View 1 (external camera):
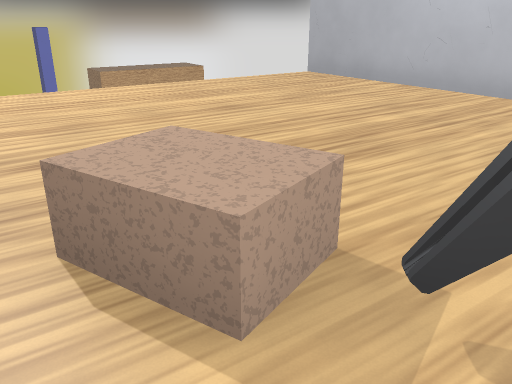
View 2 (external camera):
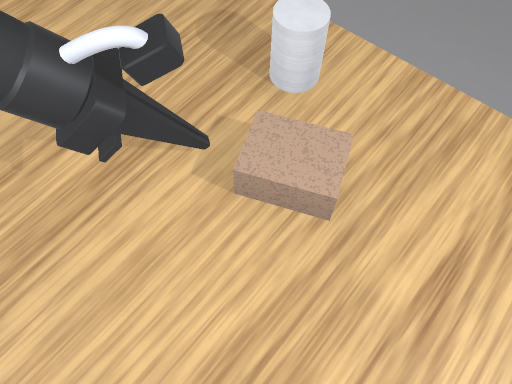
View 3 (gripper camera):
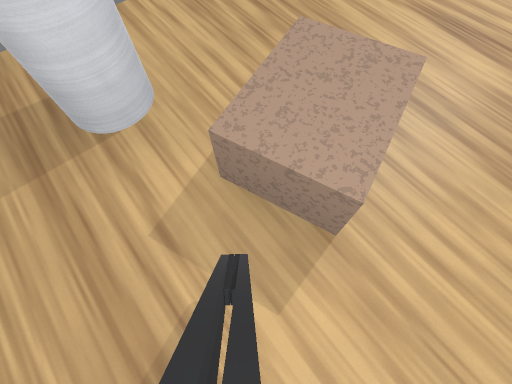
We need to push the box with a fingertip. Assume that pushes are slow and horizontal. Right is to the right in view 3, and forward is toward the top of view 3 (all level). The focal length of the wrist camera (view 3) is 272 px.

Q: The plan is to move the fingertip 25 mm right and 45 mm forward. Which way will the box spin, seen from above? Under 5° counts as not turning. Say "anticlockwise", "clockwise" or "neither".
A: neither

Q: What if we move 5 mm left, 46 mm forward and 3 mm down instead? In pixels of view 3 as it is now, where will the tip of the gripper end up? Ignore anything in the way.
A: (228, 172)

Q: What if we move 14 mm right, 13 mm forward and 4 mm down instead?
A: (266, 234)

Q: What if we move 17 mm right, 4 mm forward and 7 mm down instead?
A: (273, 255)

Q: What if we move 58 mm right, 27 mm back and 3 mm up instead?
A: (383, 329)
